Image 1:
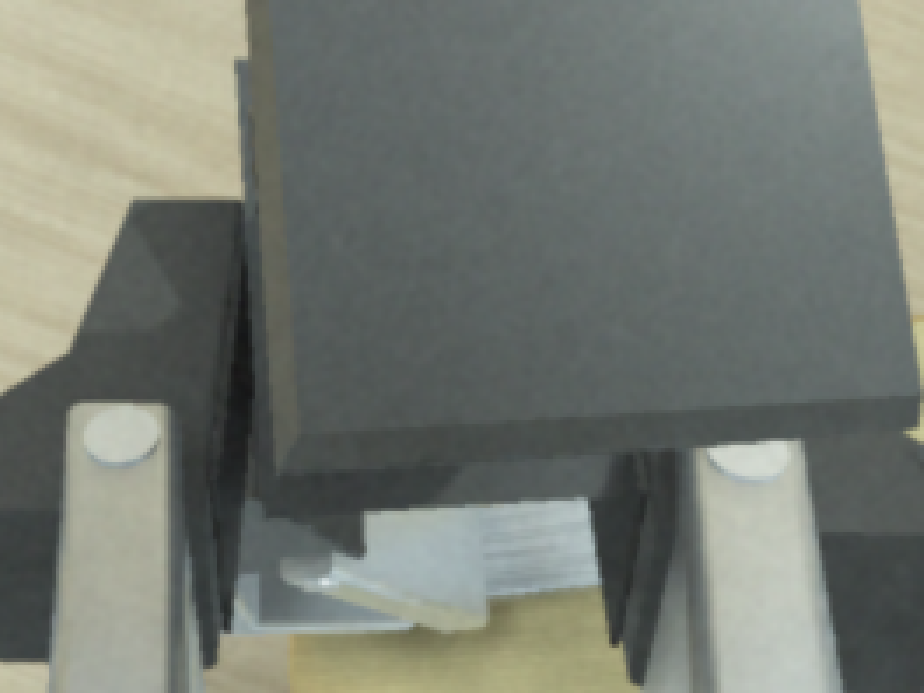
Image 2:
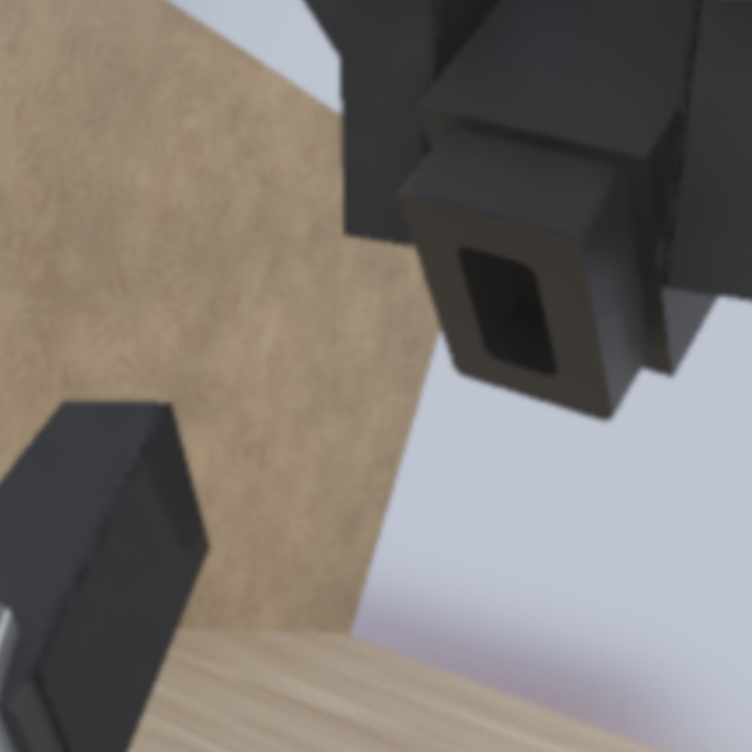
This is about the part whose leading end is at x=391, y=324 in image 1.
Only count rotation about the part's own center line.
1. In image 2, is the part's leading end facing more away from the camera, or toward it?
toward
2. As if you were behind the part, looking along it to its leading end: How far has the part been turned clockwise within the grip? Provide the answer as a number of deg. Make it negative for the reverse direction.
-5
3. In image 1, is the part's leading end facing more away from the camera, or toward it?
away
